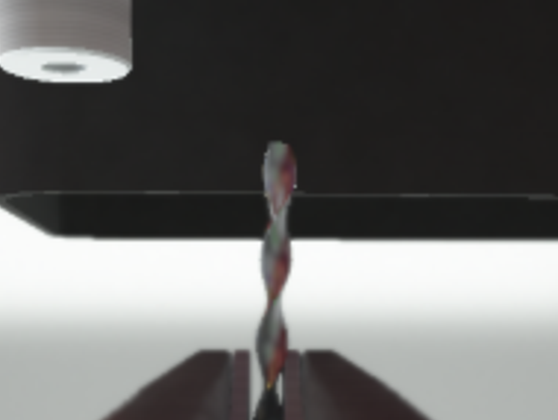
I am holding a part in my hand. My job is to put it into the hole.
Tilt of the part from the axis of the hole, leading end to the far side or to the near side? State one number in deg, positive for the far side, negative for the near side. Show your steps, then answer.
If it were straight, the part would be seen about 81° from end-on
It's seen about 79° from end-on
Its tail end leans 81 - 79 = 2° to the near side, so its leading end points to the far side
So: 2

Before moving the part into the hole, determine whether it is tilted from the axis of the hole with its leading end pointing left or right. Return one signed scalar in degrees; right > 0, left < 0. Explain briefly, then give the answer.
Leading end at [281, 145]
20 mm back along its center line: [272, 331]
If it were straight, that would be at [281, 331]
The difference has a component of 9.5 px left
At about 8.95 px/mm, that's 9.5 / 8.95 = 1.1 mm
Its tail end leans asin(1.1 / 20) = 3° that way, so its leading end points right
So: 3

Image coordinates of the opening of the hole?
[65, 68]

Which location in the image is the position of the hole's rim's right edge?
[88, 69]

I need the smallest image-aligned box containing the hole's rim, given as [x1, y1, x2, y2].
[42, 63, 88, 73]

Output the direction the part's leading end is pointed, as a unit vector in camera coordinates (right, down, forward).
[0.05, -0.99, -0.11]

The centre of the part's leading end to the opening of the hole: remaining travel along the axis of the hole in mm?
7.8 mm

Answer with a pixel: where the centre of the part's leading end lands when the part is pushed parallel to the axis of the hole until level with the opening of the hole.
[281, 69]

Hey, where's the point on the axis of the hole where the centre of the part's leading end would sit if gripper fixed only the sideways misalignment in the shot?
[68, 145]
